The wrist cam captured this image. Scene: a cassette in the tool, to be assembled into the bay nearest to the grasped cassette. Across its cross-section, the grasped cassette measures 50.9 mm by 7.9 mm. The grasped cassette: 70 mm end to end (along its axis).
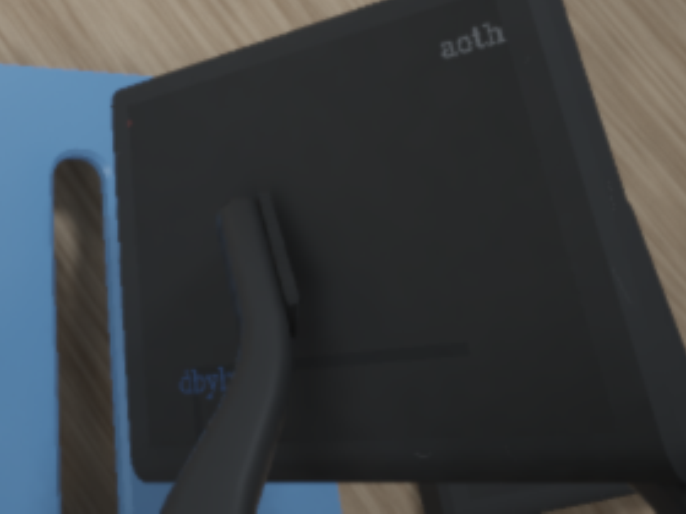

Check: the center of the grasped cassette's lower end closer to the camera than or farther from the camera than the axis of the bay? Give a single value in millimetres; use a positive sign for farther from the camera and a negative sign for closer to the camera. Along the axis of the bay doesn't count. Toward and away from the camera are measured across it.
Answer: +1.8
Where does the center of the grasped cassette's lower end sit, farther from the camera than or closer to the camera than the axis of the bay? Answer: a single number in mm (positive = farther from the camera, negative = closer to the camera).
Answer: +1.8
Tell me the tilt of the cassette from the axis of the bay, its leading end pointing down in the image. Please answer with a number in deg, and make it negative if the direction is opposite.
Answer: -6
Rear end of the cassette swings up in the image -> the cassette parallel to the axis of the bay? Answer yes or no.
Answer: yes
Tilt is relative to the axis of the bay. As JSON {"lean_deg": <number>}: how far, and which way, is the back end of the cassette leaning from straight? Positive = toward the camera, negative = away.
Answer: {"lean_deg": -20}
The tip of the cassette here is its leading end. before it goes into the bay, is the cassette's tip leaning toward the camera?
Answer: yes
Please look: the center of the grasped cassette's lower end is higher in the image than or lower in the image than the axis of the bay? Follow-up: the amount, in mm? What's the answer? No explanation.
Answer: higher, 6.3 mm
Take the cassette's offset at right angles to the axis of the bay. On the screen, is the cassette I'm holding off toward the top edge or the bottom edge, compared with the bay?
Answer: top
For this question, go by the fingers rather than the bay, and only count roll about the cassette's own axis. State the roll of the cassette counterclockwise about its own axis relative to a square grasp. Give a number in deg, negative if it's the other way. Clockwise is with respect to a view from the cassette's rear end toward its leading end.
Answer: -1
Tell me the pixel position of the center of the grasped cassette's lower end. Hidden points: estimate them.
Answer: (132, 268)
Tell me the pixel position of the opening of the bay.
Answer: (88, 331)
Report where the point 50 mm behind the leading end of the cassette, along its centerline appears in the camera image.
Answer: (441, 211)
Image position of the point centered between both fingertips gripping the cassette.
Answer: (343, 204)
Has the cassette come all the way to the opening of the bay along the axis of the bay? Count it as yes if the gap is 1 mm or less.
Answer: no
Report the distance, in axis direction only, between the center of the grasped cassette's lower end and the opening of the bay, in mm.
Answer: 17.2 mm
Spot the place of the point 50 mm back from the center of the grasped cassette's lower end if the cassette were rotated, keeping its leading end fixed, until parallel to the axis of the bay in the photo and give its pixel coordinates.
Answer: (325, 196)
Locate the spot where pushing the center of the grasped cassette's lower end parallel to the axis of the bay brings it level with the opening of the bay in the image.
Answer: (87, 284)
